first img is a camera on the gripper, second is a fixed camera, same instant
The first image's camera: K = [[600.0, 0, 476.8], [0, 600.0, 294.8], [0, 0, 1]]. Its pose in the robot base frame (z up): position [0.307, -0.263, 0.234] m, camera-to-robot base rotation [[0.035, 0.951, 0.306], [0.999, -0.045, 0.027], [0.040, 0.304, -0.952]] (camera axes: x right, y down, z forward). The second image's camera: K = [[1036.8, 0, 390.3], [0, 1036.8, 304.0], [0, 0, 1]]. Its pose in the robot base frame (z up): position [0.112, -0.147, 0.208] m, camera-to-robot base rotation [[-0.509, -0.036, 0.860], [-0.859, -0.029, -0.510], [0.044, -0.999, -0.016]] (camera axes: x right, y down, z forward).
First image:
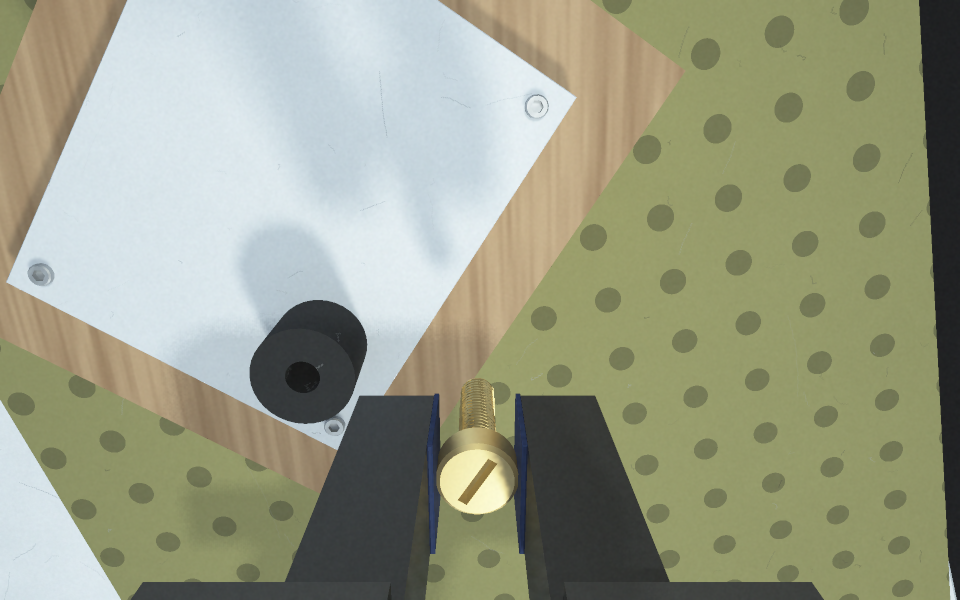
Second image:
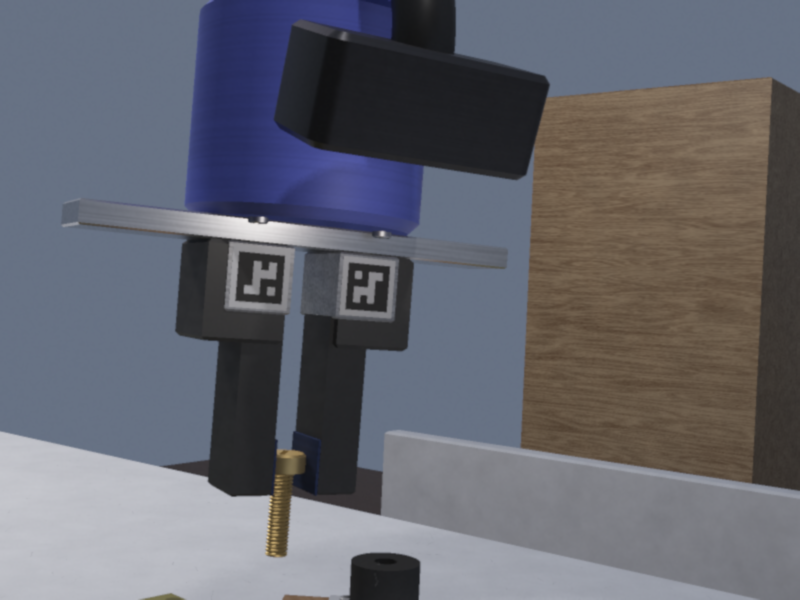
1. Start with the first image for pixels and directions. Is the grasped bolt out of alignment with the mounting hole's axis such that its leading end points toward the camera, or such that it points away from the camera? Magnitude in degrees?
toward, 1°
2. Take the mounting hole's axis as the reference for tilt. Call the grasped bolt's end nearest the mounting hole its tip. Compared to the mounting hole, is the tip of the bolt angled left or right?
Right.
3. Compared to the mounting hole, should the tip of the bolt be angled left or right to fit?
Left.
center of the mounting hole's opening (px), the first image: (302,377)
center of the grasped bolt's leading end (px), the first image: (477,392)
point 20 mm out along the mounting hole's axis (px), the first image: (270,435)
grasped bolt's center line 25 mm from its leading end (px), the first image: (477,475)
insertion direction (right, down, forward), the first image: [-0.04, -0.30, 0.95]
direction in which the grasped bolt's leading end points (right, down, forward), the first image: [0.00, -0.31, 0.95]
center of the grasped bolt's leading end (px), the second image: (276,554)
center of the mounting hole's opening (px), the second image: (385,561)
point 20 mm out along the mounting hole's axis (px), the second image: (388,488)
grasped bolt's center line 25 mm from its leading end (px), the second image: (283,458)
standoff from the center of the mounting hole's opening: 4 mm
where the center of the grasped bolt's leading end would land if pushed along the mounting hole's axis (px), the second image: (275,570)
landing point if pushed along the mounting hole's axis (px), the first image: (476,382)
